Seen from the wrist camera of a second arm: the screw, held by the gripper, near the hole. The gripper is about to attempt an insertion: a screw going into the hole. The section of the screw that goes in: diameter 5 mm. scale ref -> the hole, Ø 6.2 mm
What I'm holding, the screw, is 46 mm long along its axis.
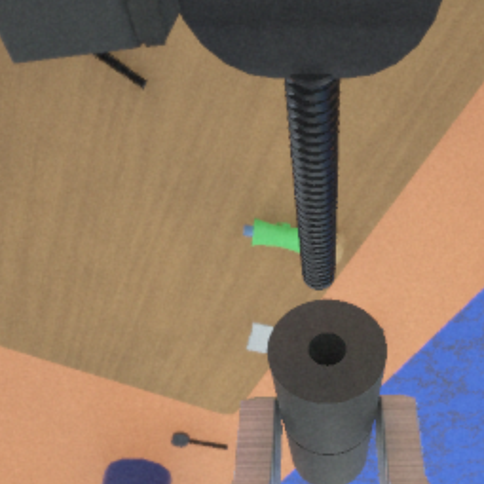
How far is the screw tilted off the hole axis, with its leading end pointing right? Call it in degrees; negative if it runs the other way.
-0.2
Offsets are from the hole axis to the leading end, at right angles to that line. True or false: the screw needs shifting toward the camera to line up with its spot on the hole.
True
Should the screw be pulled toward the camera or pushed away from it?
pulled
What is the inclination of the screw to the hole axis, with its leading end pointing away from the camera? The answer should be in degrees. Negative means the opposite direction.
7.6
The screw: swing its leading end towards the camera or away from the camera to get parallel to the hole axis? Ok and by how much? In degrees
Towards, 7.6 deg
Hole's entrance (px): (327, 349)
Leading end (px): (318, 276)
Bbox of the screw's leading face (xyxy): [302, 262, 334, 291]
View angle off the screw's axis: 31.8 deg
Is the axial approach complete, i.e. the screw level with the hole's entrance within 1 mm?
No
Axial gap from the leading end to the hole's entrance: 9.5 mm
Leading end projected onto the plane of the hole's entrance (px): (320, 314)
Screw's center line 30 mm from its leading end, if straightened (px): (310, 55)
